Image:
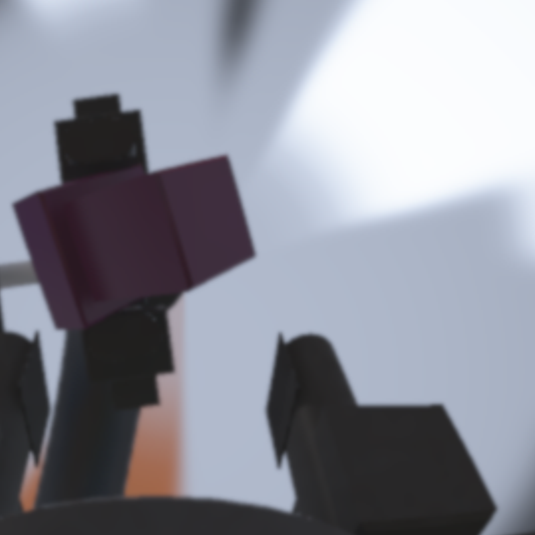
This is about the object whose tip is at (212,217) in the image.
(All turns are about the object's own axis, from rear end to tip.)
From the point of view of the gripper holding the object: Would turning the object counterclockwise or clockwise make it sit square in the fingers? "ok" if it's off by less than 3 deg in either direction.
counterclockwise
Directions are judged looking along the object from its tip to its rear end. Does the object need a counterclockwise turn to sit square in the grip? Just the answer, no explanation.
no
